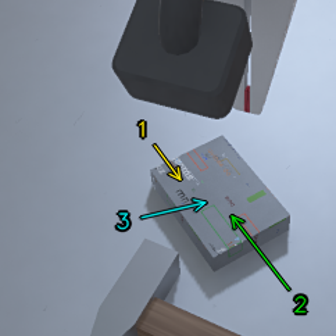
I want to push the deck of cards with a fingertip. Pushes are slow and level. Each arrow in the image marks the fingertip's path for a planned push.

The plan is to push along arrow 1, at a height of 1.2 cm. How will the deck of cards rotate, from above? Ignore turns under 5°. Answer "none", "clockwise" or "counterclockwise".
counterclockwise
